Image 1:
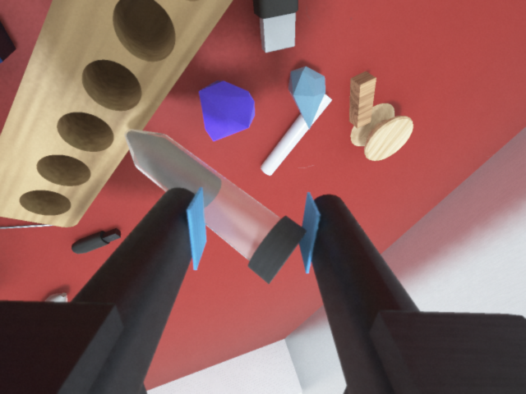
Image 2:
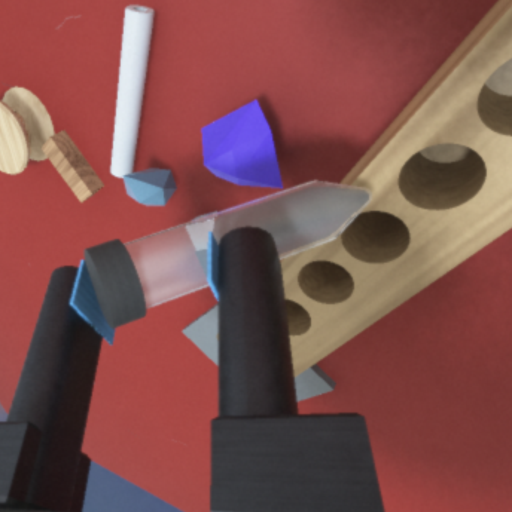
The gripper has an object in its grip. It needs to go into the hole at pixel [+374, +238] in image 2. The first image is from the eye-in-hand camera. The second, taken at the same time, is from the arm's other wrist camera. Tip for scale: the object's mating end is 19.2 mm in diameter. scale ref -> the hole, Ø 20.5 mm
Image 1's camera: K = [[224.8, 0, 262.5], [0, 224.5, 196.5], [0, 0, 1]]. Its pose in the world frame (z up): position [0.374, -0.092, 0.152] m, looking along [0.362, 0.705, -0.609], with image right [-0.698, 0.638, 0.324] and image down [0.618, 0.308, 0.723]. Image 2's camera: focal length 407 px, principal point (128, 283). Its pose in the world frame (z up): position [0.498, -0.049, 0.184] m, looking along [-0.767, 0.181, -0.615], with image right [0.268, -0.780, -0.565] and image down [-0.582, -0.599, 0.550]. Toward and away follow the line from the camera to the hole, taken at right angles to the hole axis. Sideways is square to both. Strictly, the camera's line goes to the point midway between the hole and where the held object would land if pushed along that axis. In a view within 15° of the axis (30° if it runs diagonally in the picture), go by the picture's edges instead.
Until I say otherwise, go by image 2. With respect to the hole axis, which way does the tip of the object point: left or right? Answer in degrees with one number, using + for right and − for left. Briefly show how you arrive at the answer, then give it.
Tip at (365, 195)
50 mm back along its center line: (225, 244)
If it were straight, that would be at (322, 282)
The difference has a component of 110.1 px left
At about 3.91 px/mm, that's 110.1 / 3.91 = 28.2 mm
Its tail end leans asin(28.2 / 50) = 34° that way, so its tip points right
So: 34

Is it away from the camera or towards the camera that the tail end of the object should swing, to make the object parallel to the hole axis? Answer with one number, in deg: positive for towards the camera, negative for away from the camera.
8

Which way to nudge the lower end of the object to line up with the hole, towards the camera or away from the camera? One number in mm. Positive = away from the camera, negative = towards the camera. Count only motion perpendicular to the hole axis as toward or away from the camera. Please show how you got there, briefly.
Image 2: tip at (365, 195), hole at (374, 238)
Image 1: tip at (129, 133), hole at (113, 87)
Let g be the gap along the axis, d the offset away from image 2's camera, and s the offset to the right in image 2
s ≈ -7.3 mm
In image 2 it looks -12.0 mm out along the axis: 0.5 g + 0.87 d + 0.04 s = -12.0
In image 1 it looks 16.9 mm out along the axis: 0.42 g - 0.9 d + 0.09 s = 16.9
Solving: g = 5.8 mm, d = -16.8 mm
So: 16.8

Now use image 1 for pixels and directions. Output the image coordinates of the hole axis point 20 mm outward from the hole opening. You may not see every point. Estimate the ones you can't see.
(108, 111)

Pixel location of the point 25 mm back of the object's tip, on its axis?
(166, 162)

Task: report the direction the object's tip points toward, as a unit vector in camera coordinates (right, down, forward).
[-0.78, -0.56, 0.26]

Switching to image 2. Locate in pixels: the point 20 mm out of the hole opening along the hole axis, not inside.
(361, 269)

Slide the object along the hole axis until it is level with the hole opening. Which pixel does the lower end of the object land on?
(369, 188)

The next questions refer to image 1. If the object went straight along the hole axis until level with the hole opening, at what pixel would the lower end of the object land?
(130, 127)
